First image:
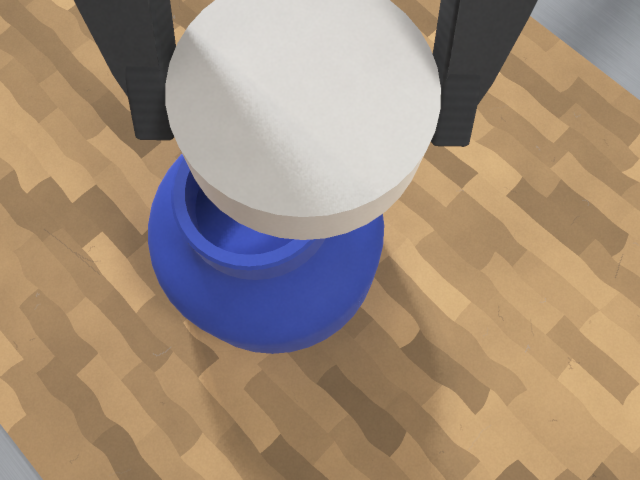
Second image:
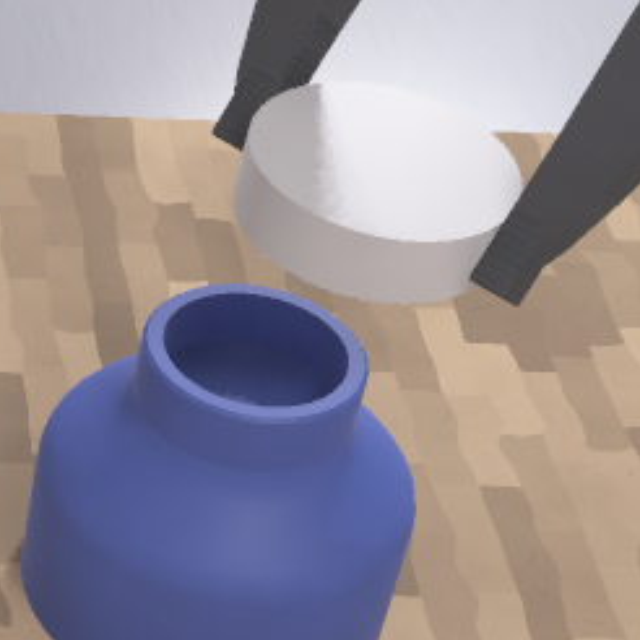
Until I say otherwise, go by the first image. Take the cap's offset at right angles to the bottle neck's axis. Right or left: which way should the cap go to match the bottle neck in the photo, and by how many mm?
Left, 16.6 mm
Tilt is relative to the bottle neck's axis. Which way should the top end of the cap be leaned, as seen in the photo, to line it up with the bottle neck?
Left
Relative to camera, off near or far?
Near
